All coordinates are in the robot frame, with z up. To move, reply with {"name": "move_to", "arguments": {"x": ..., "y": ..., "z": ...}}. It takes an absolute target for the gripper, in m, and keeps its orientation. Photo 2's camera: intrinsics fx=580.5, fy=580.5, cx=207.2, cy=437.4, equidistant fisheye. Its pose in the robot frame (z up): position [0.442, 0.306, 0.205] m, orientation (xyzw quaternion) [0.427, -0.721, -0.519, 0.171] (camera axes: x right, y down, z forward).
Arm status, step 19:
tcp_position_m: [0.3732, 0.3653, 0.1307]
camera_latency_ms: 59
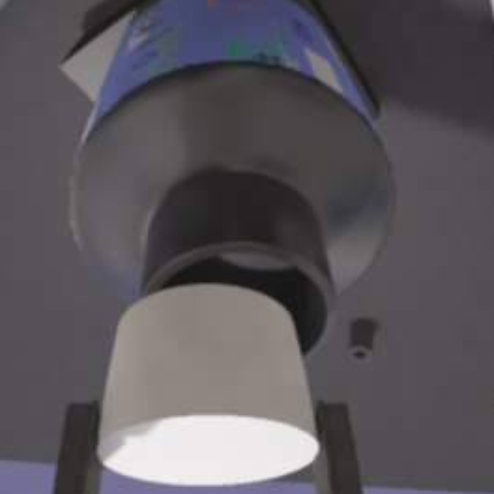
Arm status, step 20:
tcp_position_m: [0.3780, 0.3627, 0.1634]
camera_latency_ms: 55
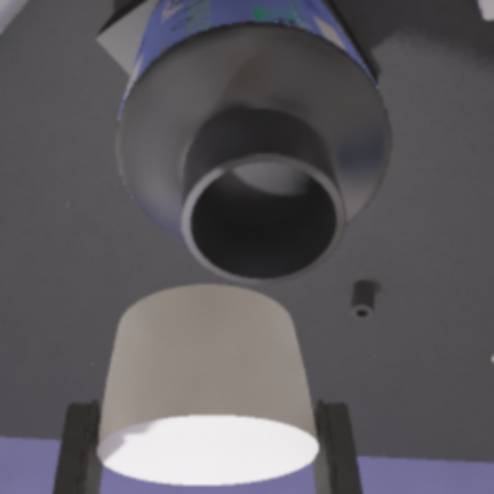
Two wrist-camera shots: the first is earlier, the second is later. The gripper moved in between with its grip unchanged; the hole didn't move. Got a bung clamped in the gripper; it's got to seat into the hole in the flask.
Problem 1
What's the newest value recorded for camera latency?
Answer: 55 ms
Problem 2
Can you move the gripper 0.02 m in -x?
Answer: {"name": "move_to", "arguments": {"x": 0.3580, "y": 0.3627, "z": 0.1634}}
